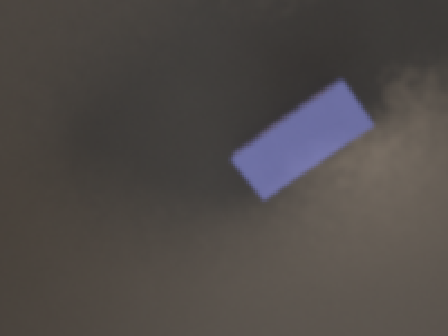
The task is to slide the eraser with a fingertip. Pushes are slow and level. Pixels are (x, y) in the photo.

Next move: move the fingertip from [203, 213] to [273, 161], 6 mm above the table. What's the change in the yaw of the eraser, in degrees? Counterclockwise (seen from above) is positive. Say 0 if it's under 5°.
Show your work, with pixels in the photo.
In the photo, it goes mostly right.
The center of mass is at [302, 138].
The push's line passes through the center of mass.
Pushing right, through the center of mass, slides it with almost no turn.
Answer: 0
